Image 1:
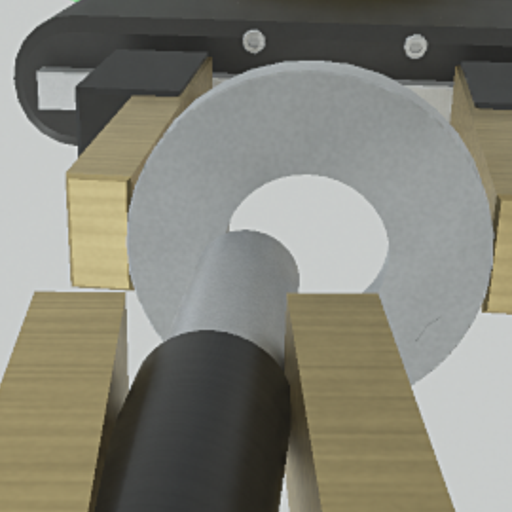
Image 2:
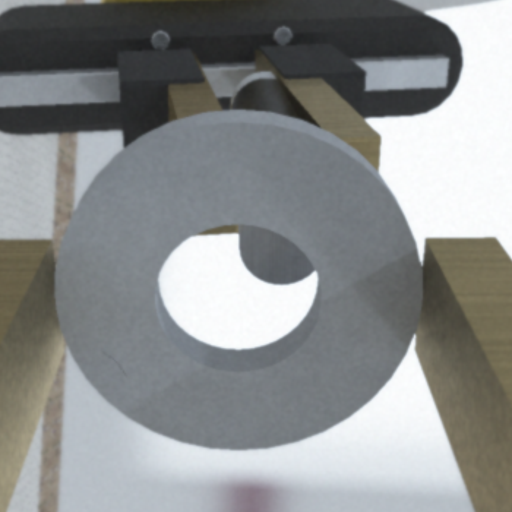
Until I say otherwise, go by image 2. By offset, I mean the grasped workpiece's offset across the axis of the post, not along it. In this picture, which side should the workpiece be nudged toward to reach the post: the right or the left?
It should be nudged toward the right.
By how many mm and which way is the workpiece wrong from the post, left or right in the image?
6.9 mm left
